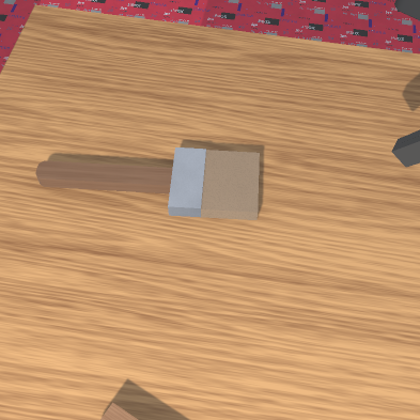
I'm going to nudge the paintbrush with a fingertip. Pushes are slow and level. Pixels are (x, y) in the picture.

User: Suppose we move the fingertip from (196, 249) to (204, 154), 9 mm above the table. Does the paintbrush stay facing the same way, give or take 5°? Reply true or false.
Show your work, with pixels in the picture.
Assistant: In the picture, it goes mostly up.
The center of mass is at (176, 181).
The push's line passes right of the center of mass.
Pushing up, right of the center of mass, turns it counterclockwise.
Answer: false
